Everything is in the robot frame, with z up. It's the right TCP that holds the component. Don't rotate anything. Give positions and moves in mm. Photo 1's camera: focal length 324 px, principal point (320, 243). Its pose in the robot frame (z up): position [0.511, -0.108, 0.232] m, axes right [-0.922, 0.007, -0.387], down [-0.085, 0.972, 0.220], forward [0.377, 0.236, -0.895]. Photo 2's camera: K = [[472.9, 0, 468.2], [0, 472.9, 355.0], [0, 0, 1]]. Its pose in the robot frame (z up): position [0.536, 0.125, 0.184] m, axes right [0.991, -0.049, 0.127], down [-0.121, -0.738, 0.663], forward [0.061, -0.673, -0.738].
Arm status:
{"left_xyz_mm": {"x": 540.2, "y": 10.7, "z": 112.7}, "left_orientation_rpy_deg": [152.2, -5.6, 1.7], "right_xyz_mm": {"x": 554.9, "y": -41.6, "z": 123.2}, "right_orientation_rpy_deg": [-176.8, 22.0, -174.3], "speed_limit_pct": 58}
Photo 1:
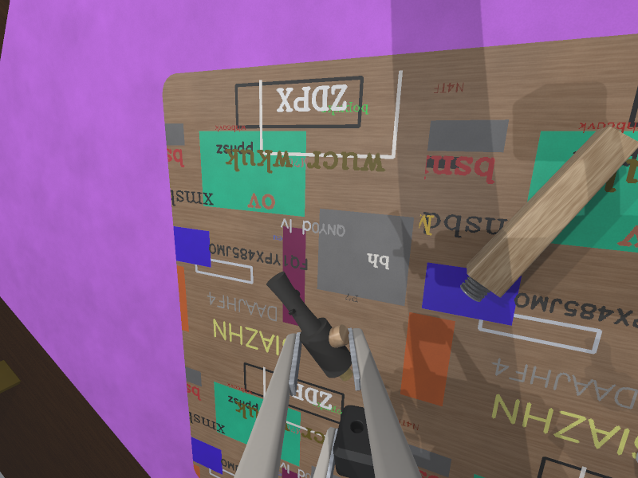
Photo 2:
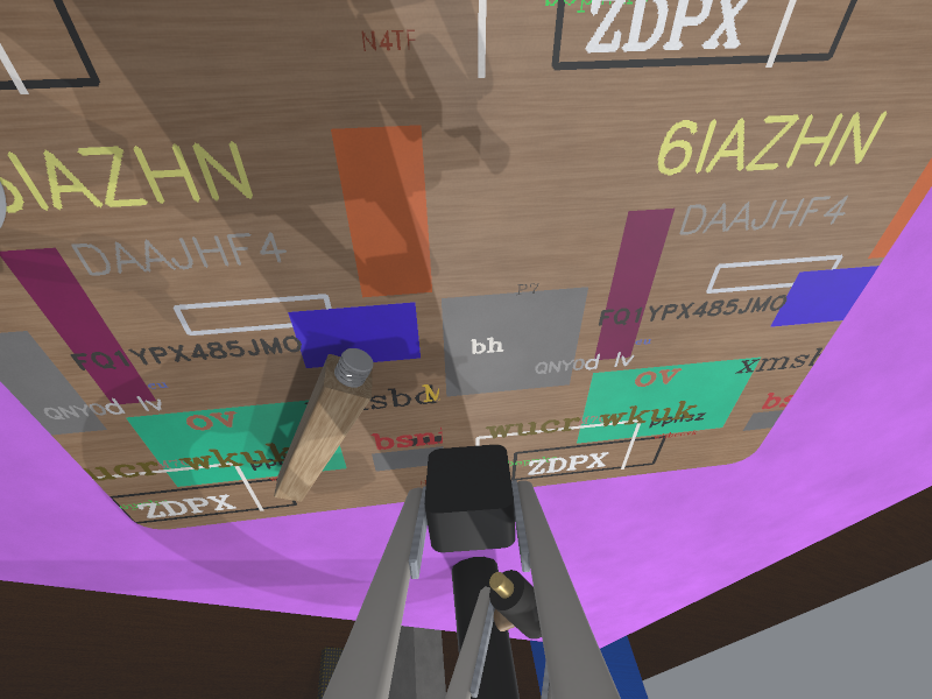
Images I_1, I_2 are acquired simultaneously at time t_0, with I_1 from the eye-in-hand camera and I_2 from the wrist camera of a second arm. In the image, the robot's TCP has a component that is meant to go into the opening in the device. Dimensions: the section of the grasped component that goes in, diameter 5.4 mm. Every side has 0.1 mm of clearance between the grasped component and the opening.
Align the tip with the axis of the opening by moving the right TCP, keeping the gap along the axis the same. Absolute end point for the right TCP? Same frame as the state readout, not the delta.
{"x": 552.1, "y": -41.2, "z": 124.7}
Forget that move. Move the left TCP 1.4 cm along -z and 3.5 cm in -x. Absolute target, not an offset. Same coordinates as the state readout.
{"x": 505.2, "y": 10.7, "z": 98.7}
